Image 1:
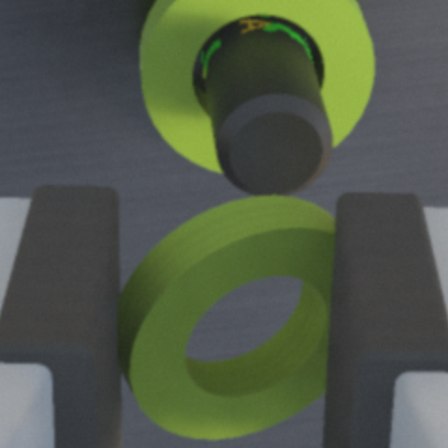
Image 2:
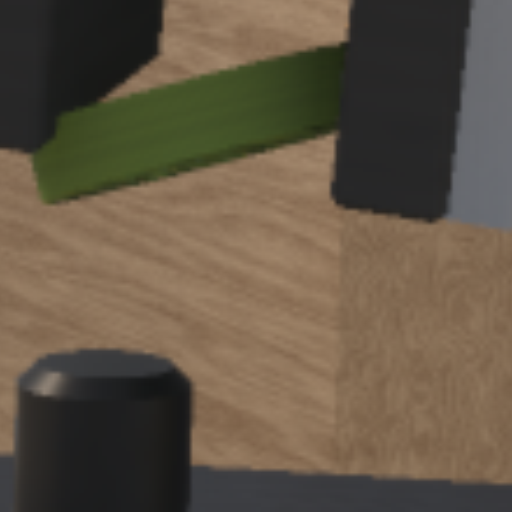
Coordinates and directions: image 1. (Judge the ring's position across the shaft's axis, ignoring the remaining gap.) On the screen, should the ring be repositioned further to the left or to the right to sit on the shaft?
It should be repositioned further to the right.

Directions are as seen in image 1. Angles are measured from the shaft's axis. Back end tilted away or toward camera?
away

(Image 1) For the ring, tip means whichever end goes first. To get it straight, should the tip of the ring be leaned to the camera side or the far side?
Lean it 9.3° to the far side.

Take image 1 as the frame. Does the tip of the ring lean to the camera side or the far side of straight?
It leans to the camera side, by 9.3°.

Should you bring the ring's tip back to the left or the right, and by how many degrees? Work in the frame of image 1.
The right, 16.9°

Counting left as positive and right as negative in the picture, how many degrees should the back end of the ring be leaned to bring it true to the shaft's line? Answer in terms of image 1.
16.9°

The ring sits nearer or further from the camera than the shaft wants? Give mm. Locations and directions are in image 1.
Further, 7.3 mm.

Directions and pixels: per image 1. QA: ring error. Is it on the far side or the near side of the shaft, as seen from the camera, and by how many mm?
Far side, 7.3 mm

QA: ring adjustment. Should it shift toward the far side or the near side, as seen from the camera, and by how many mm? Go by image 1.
Near side, 7.3 mm
